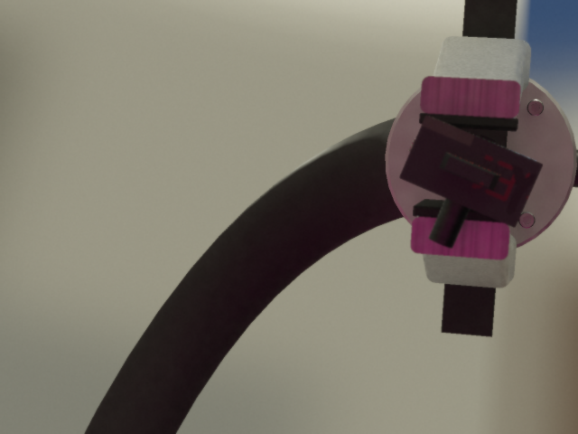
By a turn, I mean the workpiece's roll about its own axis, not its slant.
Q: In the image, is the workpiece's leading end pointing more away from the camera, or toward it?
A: toward
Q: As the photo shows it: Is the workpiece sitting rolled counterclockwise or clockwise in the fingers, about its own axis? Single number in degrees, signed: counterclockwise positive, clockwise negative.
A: -19
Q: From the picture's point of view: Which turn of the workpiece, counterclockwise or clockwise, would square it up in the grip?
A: counterclockwise
